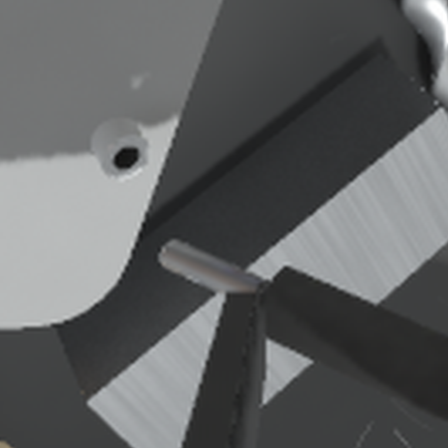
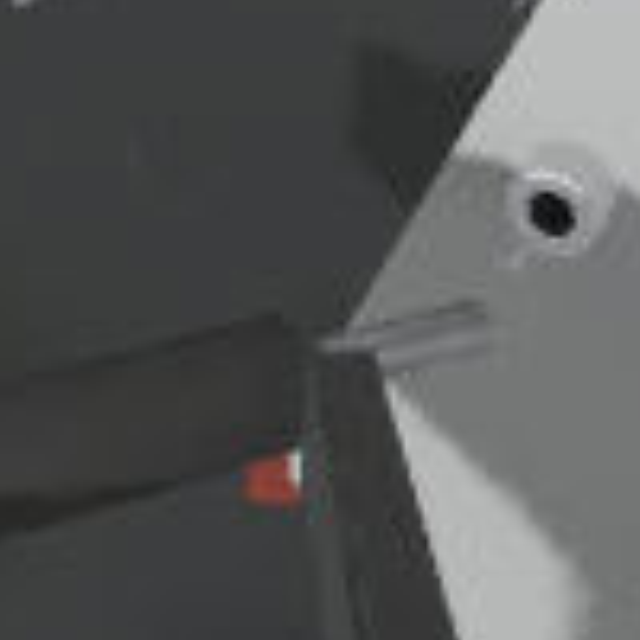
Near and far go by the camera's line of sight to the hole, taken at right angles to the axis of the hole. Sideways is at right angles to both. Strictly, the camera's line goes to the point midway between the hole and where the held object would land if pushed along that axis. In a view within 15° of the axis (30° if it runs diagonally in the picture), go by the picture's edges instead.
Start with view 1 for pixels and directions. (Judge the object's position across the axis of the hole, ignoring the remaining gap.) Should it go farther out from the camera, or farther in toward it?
Farther in toward the camera, 2 mm.
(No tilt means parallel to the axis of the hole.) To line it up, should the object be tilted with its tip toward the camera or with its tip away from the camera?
Tilt it 16° with its tip away from the camera.
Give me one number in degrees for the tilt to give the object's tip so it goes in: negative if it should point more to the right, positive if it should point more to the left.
-28°
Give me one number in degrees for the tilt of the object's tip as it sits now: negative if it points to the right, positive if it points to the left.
+28°
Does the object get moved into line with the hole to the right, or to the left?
right
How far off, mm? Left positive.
2 mm
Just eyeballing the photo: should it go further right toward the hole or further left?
It should go further right.
